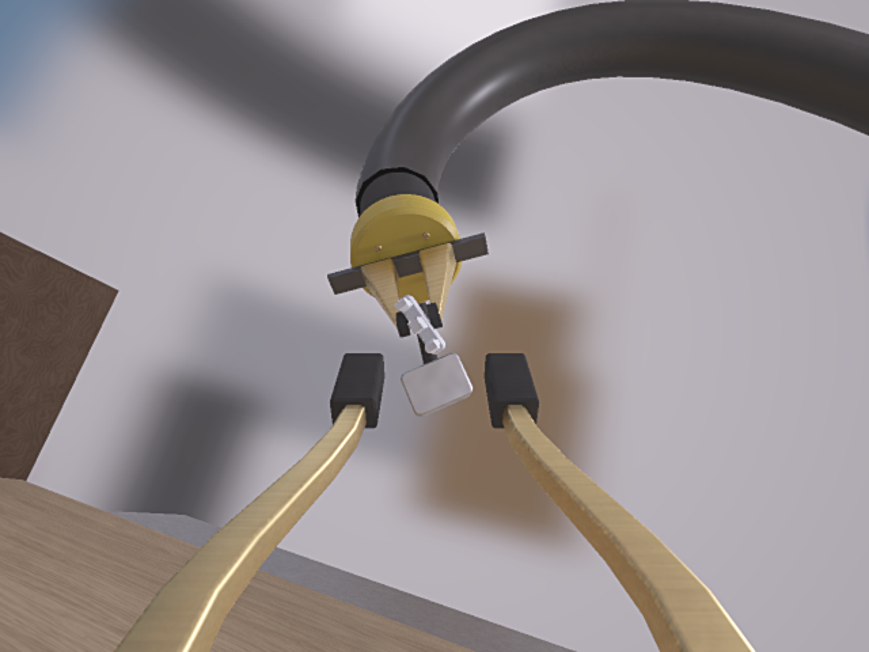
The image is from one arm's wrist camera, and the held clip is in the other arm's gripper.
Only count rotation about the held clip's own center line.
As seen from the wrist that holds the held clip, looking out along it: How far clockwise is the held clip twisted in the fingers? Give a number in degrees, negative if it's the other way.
+21

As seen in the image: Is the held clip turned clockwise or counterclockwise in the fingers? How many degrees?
Counterclockwise, 21°

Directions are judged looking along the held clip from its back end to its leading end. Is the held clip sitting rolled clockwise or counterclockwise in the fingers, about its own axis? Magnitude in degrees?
Clockwise, 21°
